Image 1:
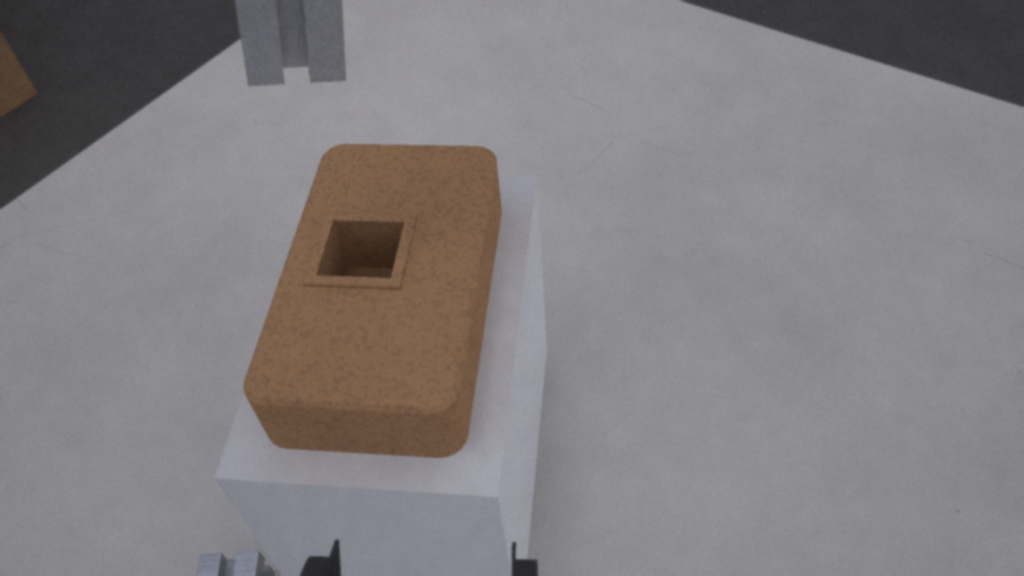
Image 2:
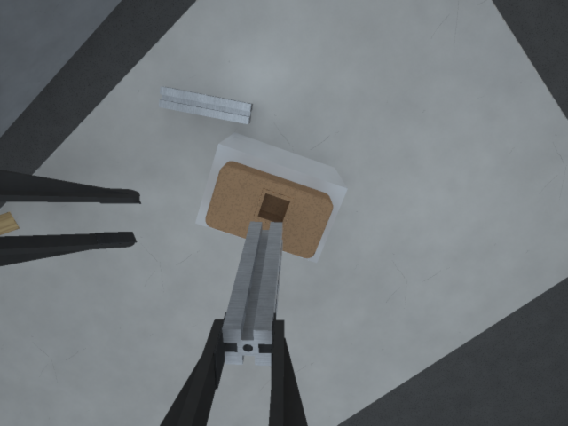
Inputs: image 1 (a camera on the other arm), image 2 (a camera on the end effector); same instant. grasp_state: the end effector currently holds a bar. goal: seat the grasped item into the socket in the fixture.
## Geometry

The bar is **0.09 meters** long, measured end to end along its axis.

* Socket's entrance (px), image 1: x=361, y=248
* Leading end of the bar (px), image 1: x=294, y=54
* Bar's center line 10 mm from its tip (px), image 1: x=289, y=13
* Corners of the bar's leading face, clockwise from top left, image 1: x=244, y=29, x=336, y=26, x=346, y=80, x=248, y=86
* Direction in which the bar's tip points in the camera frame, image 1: [-0.10, 0.63, 0.77]
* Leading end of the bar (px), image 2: x=266, y=235
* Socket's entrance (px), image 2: x=273, y=209
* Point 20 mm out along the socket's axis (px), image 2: x=272, y=216
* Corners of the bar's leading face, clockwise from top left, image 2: x=250, y=221, x=282, y=222, x=282, y=249, x=251, y=248
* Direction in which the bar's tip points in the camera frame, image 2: [0.04, -0.46, 0.89]
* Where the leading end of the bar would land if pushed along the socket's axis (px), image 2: x=271, y=206
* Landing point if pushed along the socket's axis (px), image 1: x=354, y=254
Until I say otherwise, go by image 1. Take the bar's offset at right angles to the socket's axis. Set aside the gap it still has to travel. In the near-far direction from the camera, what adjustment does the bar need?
Move it farther from the camera.
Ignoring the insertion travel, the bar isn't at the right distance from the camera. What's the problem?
It's too close to the camera.
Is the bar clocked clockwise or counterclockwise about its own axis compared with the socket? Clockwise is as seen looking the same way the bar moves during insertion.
Counterclockwise
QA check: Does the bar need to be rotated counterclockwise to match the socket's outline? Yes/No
No
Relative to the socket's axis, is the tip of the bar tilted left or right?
Left
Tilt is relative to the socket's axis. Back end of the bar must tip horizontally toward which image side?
Left
